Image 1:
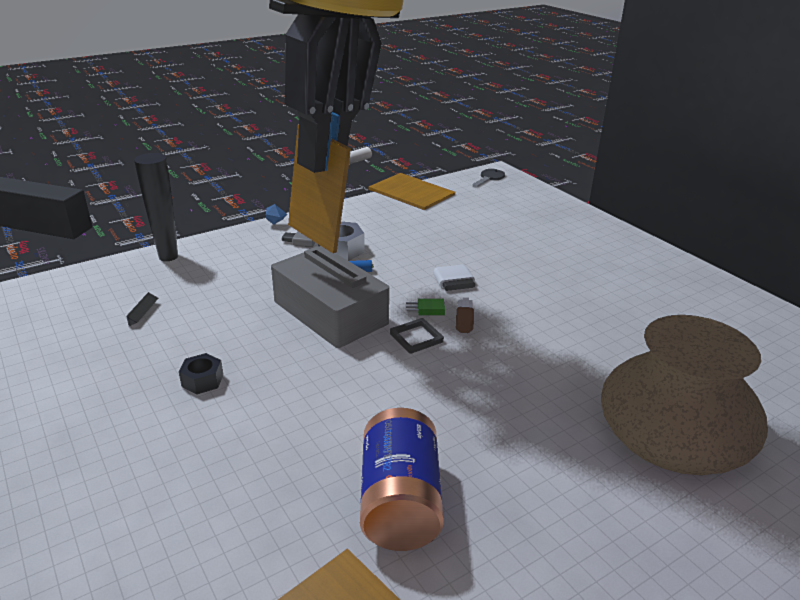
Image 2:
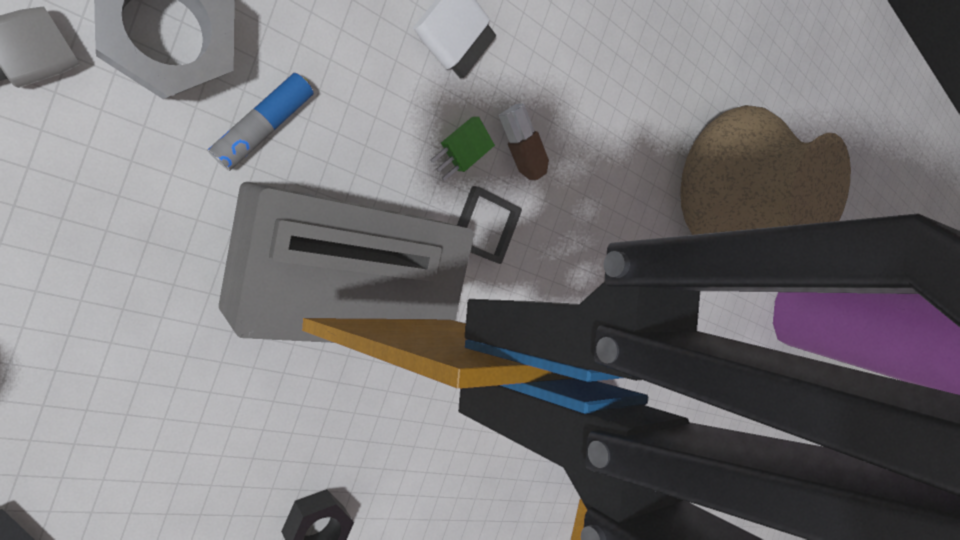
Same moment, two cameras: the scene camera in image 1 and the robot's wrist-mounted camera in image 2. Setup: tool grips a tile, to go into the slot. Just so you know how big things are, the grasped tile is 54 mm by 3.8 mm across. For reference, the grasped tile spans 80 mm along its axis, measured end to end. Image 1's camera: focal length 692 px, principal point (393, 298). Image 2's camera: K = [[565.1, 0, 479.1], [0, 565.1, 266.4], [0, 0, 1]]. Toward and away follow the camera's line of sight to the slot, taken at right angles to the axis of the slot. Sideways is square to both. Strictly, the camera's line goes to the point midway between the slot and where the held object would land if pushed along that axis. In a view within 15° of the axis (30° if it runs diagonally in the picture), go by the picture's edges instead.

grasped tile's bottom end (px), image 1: (311, 238)
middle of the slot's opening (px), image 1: (334, 263)
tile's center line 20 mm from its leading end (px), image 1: (314, 214)
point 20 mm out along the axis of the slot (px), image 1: (333, 240)
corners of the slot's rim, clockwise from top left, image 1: (311, 251), (316, 249), (358, 275), (353, 278)
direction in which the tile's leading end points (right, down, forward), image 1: [-0.16, 0.86, 0.48]
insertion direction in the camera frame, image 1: [-0.01, 0.84, 0.54]
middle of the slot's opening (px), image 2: (364, 253)
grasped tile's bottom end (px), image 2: (382, 324)
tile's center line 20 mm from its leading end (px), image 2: (413, 333)
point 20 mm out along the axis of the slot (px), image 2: (386, 263)
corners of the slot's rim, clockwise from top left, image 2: (290, 235), (430, 257), (427, 269), (288, 249)
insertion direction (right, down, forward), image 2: [-0.55, -0.19, 0.81]
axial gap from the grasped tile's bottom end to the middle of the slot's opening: 28.0 mm
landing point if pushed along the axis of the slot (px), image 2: (351, 303)
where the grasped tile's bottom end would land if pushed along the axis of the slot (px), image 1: (313, 270)

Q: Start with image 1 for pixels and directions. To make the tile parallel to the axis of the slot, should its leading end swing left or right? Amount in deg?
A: 9° right

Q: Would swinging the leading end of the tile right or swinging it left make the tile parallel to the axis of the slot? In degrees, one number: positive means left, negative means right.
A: -9

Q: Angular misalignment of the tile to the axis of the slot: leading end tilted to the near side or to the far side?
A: near side

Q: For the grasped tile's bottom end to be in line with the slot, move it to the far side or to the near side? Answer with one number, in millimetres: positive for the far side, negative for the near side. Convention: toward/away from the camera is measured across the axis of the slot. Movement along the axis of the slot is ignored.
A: 10.0

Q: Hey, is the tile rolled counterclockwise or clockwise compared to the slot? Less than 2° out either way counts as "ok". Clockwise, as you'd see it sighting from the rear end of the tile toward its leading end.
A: counterclockwise

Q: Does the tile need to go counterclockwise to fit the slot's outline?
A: No

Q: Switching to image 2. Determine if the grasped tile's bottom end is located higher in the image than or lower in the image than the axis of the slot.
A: lower

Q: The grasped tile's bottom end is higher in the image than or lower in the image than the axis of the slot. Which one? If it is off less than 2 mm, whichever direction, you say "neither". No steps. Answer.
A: lower
